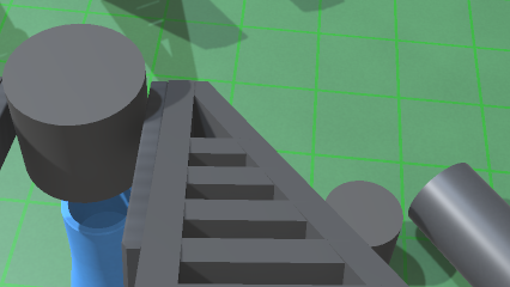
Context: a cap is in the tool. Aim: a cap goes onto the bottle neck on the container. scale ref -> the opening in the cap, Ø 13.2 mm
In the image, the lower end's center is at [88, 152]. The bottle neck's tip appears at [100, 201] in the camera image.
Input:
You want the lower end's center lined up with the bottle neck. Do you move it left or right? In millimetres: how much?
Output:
0 mm
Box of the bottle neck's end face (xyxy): [60, 170, 139, 234]
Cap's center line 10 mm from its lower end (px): [80, 103]
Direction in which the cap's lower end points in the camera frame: [-0.05, 0.62, 0.78]
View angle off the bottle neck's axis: 36°
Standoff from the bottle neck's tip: 11 mm
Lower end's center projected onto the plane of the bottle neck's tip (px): [97, 199]
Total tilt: 0°
